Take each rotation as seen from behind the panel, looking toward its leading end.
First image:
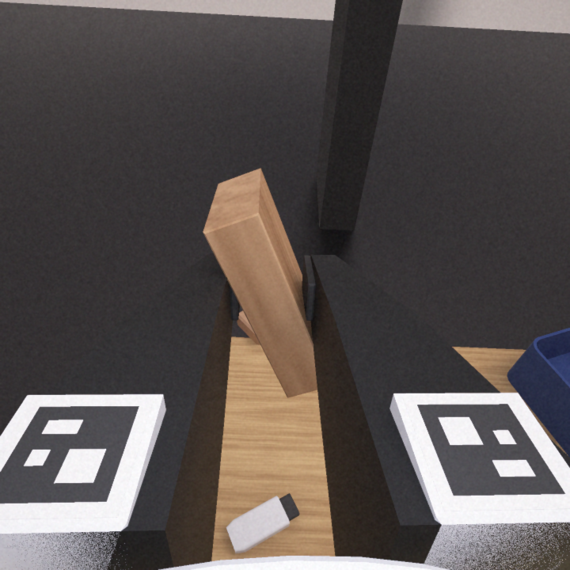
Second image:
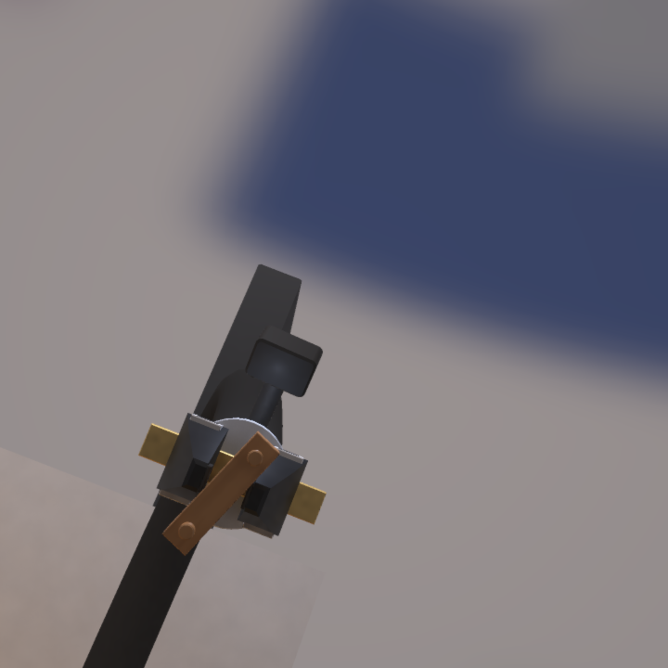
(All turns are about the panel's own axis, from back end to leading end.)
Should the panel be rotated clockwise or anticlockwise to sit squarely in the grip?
clockwise
